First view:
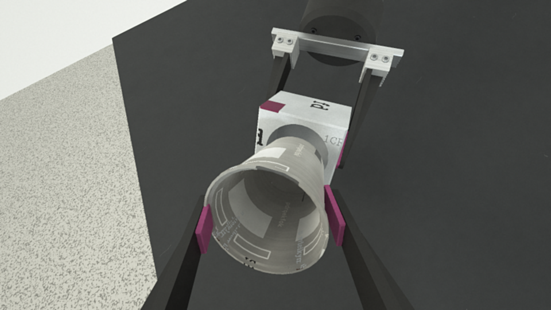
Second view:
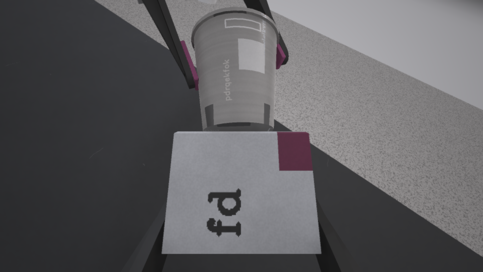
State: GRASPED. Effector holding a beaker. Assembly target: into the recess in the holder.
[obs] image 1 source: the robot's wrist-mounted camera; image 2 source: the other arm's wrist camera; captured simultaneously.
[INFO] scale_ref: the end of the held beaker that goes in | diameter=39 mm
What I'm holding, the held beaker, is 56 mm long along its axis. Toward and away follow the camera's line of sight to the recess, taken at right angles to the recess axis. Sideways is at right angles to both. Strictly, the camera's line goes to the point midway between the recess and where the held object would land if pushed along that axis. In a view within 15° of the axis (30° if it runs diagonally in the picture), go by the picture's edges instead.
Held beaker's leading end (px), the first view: [291, 166]
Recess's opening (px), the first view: [295, 154]
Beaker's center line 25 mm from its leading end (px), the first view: [281, 186]
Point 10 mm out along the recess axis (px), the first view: [291, 161]
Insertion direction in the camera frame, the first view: [0.33, -0.46, 0.83]
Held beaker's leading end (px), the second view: [238, 131]
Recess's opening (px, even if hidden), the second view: [239, 145]
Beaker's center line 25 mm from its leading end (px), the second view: [237, 89]
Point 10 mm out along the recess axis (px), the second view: [239, 127]
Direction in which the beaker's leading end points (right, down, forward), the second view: [0.04, 0.98, -0.19]
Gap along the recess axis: 9.3 mm
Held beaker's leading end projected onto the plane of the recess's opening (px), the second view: [238, 147]
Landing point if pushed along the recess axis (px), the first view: [295, 159]
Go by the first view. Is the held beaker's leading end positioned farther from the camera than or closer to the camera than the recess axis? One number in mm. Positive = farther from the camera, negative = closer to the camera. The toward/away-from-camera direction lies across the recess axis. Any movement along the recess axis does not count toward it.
3.6
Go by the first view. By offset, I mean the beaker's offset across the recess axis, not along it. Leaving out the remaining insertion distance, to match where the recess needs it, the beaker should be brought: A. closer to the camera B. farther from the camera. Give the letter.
A
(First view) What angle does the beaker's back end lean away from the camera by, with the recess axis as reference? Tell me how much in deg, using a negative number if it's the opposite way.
-6
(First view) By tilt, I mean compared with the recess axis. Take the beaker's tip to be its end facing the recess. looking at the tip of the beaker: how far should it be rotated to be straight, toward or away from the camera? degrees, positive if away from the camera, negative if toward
-6°
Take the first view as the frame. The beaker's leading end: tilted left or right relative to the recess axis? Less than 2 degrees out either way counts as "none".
none
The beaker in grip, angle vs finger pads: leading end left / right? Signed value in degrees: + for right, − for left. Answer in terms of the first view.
19
